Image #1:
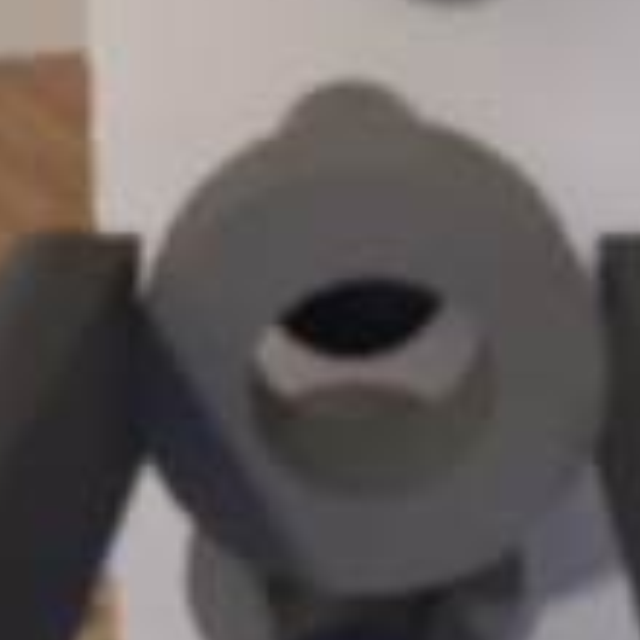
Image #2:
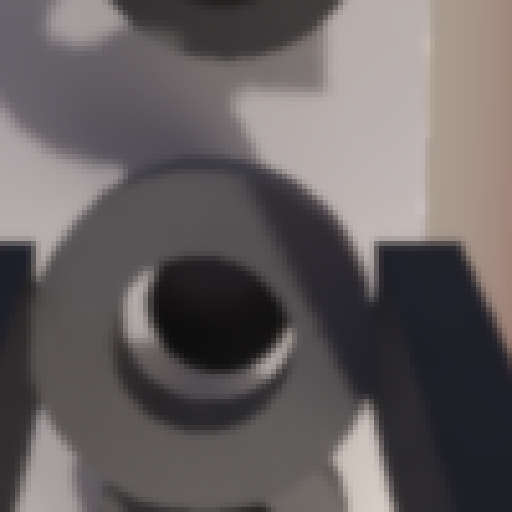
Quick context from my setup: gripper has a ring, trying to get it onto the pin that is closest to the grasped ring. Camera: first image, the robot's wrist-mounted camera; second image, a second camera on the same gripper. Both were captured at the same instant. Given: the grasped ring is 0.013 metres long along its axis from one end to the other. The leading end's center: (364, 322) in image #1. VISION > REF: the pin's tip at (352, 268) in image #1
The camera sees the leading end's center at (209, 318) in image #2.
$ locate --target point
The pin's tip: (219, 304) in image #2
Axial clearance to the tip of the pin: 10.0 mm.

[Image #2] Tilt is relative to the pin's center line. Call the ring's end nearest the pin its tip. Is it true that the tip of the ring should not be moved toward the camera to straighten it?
No

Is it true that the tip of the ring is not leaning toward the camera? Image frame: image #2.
Yes

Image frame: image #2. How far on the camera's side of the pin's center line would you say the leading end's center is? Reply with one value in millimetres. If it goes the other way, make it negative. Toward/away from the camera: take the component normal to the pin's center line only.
1.3

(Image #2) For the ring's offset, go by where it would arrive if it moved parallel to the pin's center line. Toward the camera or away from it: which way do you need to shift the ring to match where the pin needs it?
Away

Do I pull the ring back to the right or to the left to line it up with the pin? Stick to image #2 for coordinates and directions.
right

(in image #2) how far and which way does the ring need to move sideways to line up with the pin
1.1 mm right

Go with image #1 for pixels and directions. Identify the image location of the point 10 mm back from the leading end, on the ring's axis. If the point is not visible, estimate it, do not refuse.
(370, 375)

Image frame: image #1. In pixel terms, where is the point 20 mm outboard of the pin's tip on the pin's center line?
(353, 350)

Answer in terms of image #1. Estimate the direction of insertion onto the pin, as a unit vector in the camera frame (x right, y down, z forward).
[-0.03, -0.23, 0.97]

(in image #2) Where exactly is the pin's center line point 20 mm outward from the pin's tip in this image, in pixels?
(215, 358)

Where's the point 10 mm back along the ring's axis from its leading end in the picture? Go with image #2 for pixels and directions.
(202, 339)

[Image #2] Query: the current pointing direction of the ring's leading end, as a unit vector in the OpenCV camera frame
[0.06, -0.24, 0.97]

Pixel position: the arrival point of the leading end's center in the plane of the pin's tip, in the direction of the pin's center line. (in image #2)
(211, 292)

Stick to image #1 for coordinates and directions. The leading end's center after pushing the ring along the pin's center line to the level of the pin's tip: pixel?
(363, 284)

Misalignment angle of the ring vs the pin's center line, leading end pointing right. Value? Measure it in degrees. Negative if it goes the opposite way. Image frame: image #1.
-2
